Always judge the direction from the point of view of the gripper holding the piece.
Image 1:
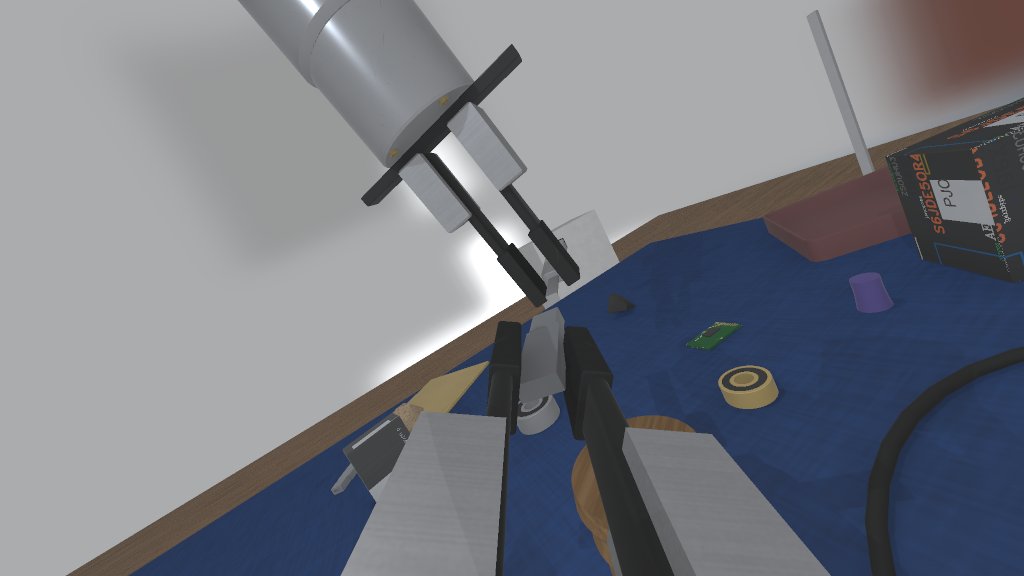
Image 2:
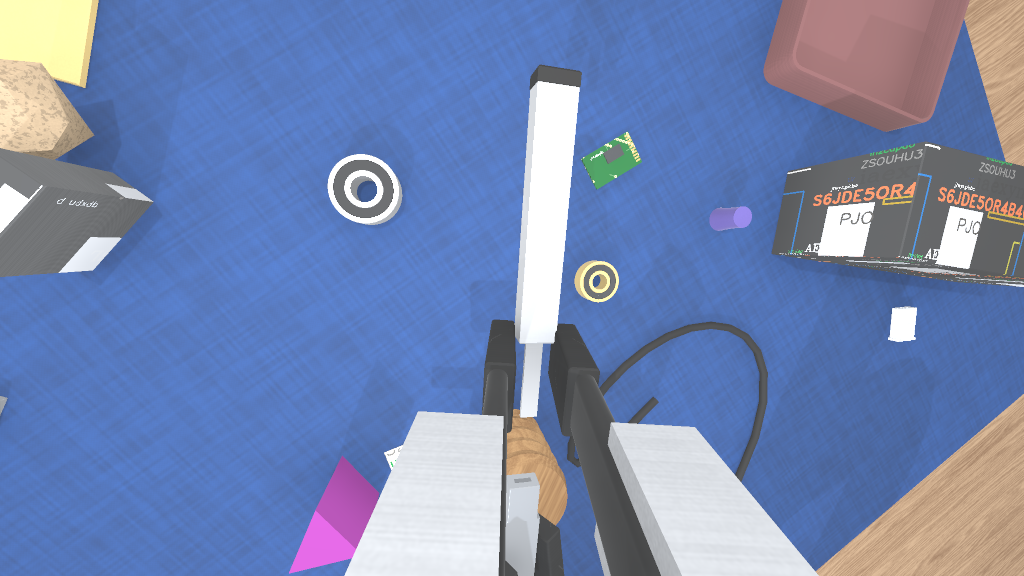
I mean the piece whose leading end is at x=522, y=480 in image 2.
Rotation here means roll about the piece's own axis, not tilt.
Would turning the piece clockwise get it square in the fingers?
Yes

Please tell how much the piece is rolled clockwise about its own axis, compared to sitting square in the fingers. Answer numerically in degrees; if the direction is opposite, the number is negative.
-31.0
